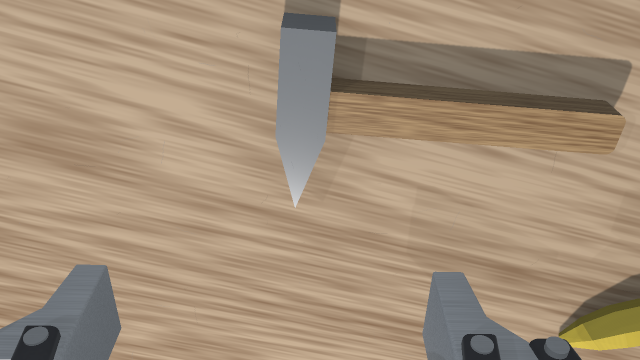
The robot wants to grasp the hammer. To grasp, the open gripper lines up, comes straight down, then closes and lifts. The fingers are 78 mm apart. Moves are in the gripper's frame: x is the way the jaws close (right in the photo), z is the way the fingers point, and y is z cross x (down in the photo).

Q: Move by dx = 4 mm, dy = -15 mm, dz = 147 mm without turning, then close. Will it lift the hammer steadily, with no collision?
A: Yes

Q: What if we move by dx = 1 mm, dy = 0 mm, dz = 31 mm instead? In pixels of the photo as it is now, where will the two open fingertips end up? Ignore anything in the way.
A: (151, 223) and (413, 229)
